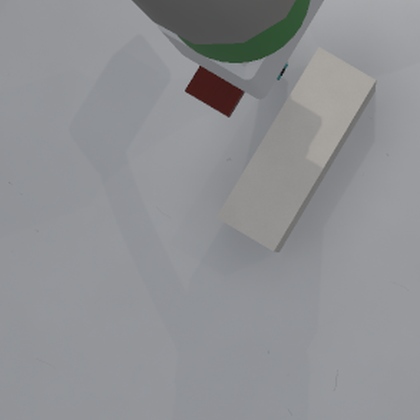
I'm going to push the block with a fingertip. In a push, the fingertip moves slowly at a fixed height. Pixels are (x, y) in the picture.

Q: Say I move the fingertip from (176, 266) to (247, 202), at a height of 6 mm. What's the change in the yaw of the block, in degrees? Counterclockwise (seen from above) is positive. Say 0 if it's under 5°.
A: 0
